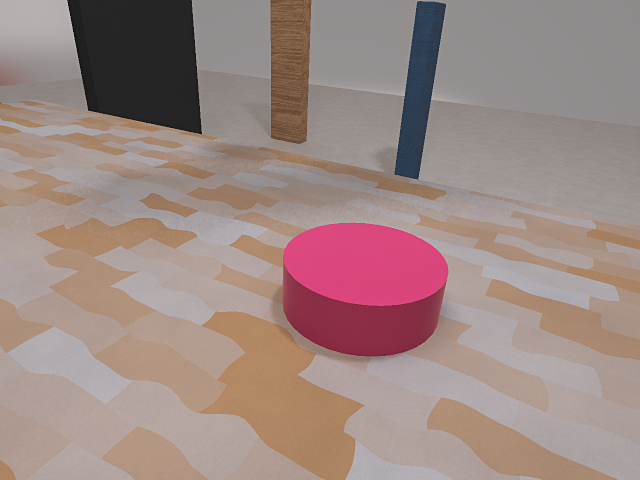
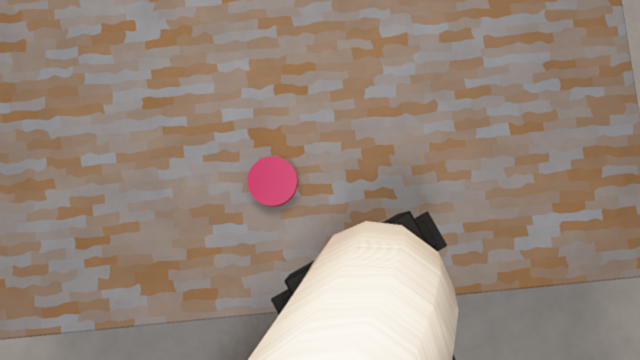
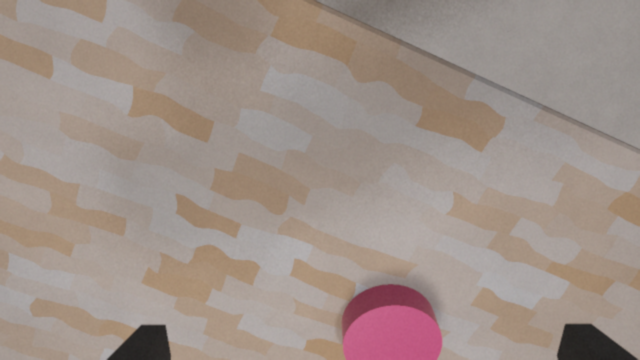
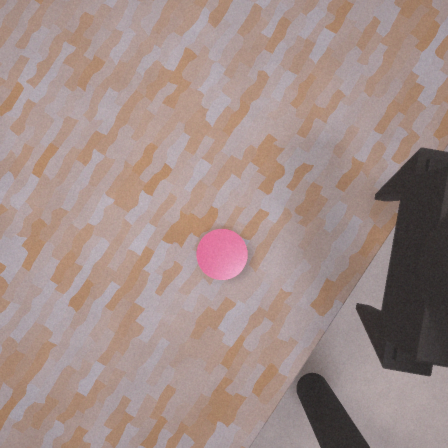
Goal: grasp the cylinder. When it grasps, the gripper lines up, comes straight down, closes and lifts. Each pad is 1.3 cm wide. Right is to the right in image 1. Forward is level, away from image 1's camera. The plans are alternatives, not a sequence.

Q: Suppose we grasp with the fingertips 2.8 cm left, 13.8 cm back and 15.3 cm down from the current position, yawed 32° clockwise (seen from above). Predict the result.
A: A finger hits the cylinder on the way in.

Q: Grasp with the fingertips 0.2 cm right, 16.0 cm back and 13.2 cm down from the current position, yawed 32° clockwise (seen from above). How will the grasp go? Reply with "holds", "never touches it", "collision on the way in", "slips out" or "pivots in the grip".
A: never touches it

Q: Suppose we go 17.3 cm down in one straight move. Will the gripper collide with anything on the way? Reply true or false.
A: true
